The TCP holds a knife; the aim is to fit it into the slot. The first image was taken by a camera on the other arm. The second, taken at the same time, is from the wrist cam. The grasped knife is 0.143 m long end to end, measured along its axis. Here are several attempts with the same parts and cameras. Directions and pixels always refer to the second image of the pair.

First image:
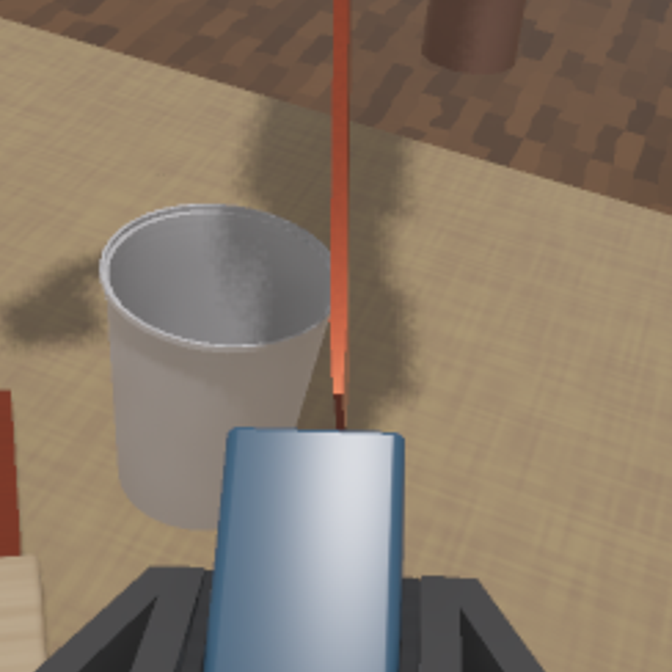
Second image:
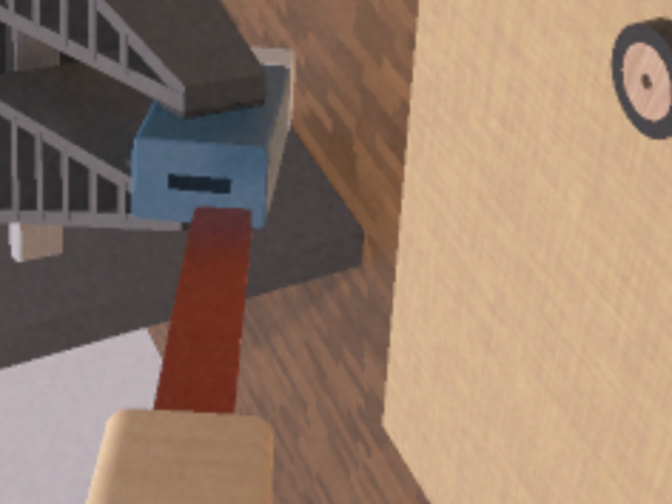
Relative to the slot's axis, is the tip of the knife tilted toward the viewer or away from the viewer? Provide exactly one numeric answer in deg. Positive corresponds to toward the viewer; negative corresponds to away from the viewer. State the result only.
-4
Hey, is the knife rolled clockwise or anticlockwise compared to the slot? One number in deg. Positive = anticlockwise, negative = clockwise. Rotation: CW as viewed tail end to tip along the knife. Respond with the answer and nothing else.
0
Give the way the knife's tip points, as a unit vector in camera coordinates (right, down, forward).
[0.07, -0.32, 0.95]

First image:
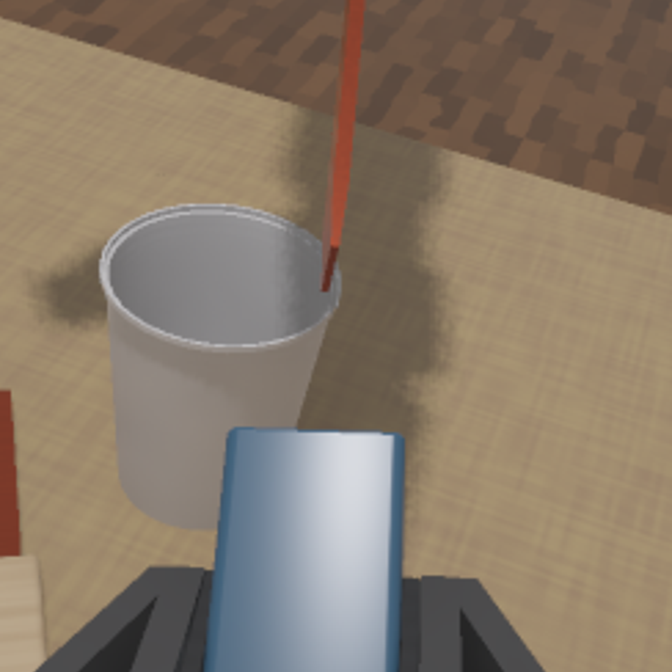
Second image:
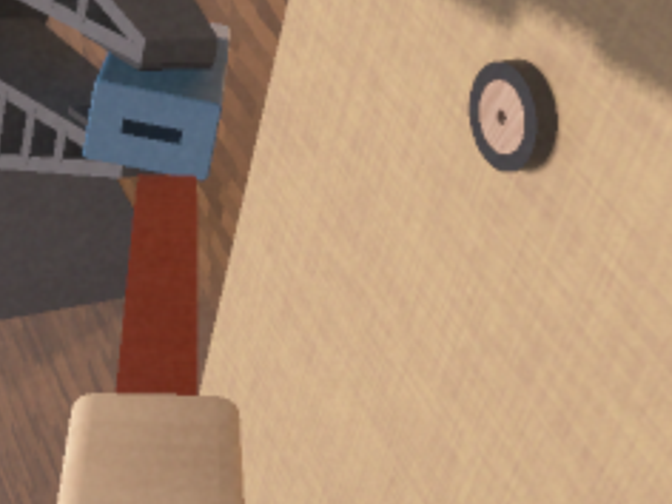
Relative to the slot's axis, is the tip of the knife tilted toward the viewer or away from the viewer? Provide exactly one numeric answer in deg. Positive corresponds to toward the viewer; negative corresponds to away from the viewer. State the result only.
1
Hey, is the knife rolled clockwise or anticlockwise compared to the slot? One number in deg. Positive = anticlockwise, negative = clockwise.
9
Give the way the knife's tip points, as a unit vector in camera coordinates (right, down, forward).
[-0.01, -0.36, 0.93]

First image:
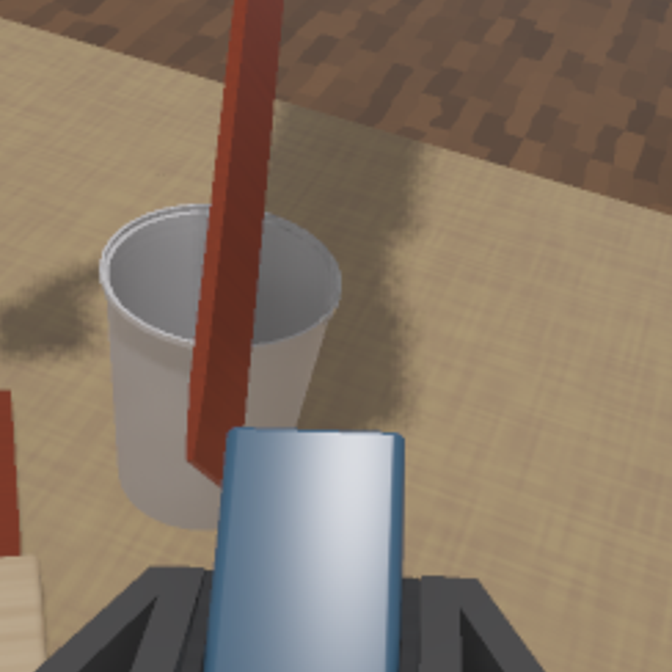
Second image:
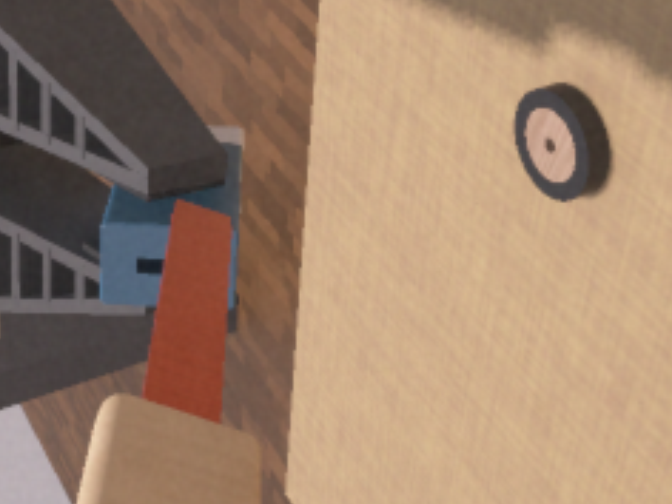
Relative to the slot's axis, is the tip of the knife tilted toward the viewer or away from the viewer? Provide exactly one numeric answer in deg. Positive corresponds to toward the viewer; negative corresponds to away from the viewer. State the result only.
0
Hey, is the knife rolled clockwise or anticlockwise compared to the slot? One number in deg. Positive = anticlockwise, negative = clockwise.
-17
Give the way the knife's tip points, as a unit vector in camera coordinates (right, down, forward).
[0.04, -0.32, 0.95]

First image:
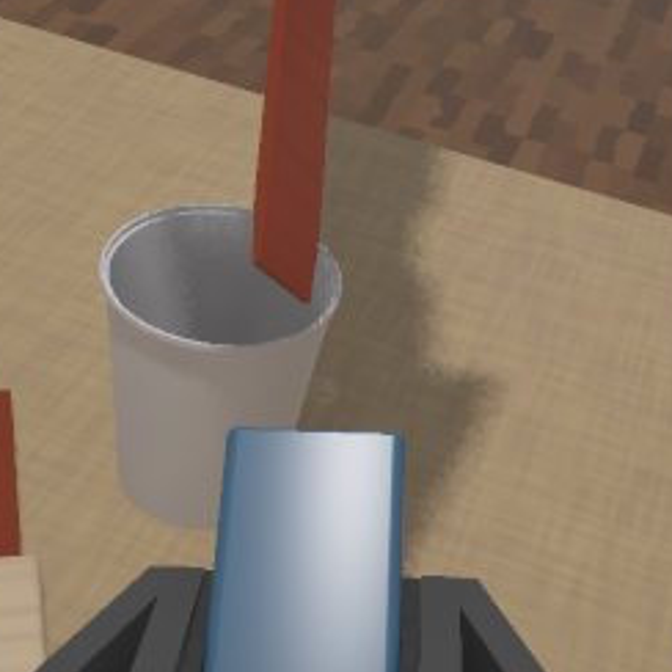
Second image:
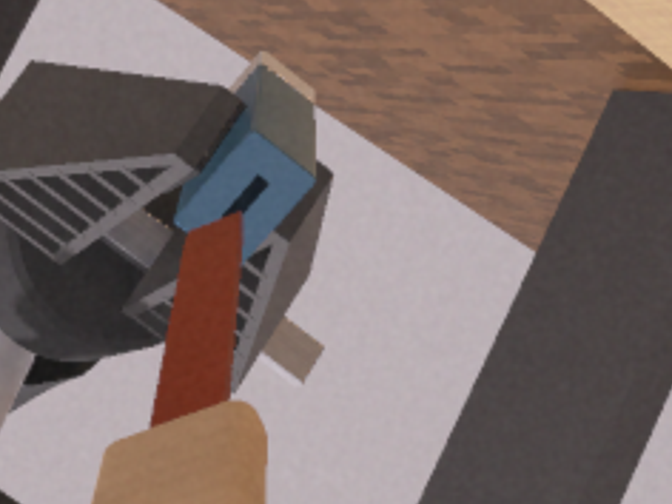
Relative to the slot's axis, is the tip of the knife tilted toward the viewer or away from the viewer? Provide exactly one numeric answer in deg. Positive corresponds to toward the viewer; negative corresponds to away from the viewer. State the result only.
-1
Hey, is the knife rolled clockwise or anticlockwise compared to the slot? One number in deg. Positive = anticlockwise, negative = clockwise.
-28
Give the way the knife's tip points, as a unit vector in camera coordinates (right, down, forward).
[0.06, -0.30, 0.95]
